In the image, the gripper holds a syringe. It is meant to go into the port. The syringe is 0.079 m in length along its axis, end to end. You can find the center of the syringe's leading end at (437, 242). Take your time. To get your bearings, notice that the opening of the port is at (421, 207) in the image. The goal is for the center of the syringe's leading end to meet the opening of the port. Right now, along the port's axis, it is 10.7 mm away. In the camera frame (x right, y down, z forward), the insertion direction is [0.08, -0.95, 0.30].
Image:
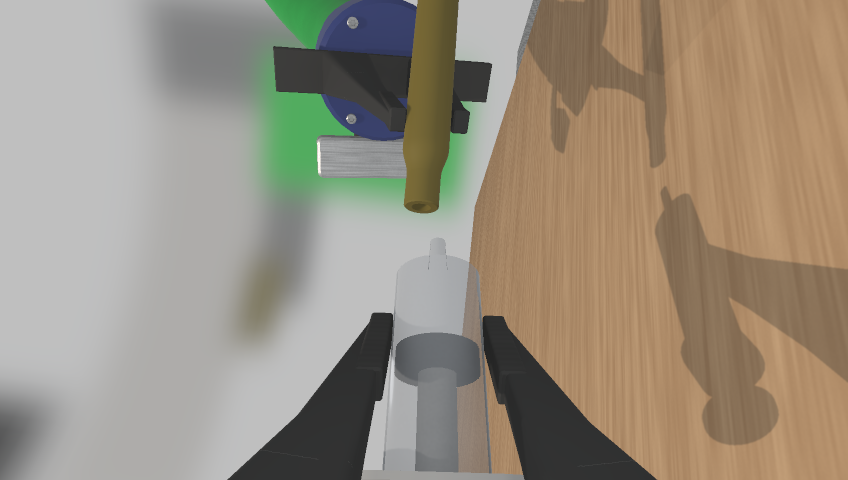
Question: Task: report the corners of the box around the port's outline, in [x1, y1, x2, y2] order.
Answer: [411, 203, 430, 211]
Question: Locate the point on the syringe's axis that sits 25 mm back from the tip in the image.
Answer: (437, 319)
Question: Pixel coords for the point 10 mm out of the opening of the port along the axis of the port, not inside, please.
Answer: (418, 238)
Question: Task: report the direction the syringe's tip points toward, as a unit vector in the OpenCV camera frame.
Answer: [0.02, -0.80, 0.60]
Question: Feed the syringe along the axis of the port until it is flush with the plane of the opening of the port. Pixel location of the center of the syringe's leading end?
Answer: (440, 208)
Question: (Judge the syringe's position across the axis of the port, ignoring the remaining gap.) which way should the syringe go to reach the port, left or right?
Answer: left
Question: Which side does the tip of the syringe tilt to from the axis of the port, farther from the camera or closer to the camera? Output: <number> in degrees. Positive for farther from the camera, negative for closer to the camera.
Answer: +20
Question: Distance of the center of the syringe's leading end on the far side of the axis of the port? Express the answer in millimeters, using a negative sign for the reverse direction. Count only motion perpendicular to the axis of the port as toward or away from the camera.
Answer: -0.5
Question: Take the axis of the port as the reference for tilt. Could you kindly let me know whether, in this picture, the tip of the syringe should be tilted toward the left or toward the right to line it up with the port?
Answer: The tip should be tilted toward the right.
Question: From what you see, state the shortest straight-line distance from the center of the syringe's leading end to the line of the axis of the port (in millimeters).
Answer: 5.8
